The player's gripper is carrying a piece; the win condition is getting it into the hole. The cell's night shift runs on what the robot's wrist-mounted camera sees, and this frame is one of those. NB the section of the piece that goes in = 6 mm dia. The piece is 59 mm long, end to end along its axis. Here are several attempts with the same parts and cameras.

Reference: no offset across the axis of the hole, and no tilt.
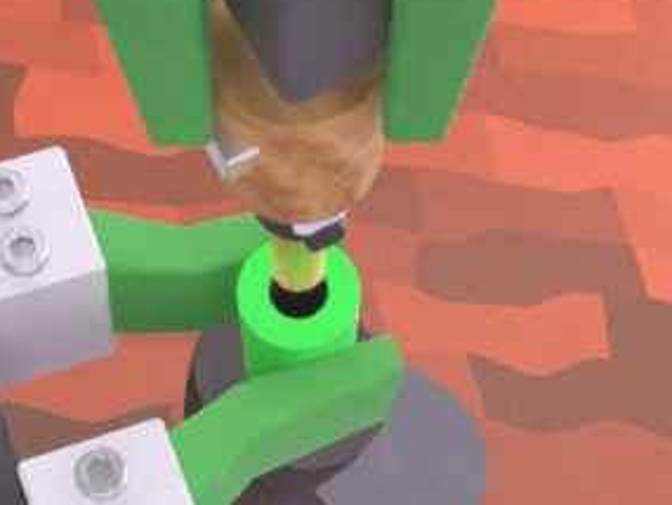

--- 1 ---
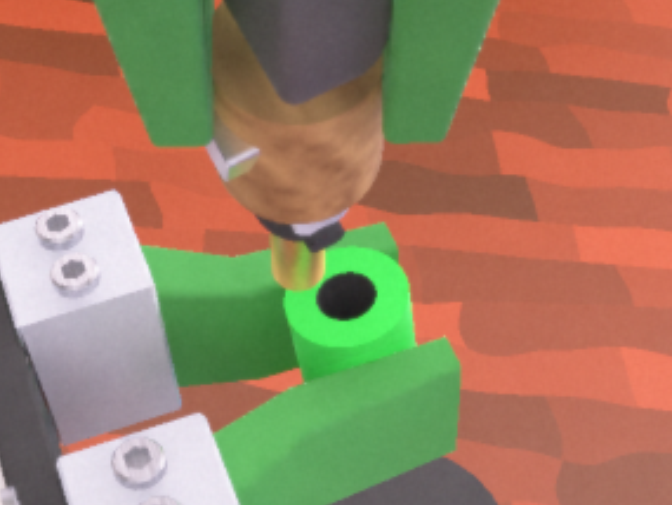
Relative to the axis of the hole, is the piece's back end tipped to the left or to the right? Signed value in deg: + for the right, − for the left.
6
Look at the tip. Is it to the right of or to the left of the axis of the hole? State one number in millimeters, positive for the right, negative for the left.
-5
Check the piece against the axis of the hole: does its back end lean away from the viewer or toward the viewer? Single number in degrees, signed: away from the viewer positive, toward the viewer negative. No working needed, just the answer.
-16
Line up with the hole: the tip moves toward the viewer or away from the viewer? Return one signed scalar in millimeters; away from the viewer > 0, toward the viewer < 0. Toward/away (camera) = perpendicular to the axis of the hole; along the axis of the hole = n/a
-1
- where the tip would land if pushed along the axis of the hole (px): x=305, y=298
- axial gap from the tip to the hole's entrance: 6 mm

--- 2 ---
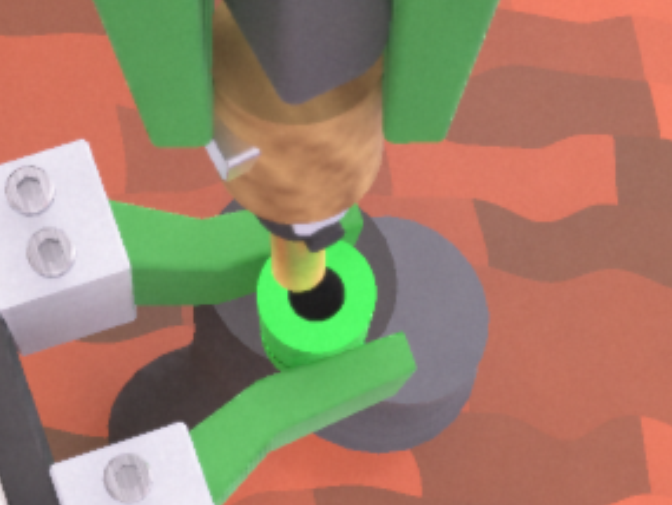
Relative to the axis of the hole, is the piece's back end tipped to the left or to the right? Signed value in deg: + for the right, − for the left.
0
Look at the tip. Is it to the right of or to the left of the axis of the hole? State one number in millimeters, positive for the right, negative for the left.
-2
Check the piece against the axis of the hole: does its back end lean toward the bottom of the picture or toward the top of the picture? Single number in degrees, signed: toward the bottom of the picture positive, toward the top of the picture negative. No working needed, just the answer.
-10
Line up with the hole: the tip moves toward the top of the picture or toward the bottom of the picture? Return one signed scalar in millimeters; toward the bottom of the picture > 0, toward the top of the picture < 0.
0
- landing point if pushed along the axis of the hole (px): x=297, y=292
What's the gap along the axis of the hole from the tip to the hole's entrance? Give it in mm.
Can't tell exactly from nearly end-on: about 0 to 14 mm. A side view would settle it.
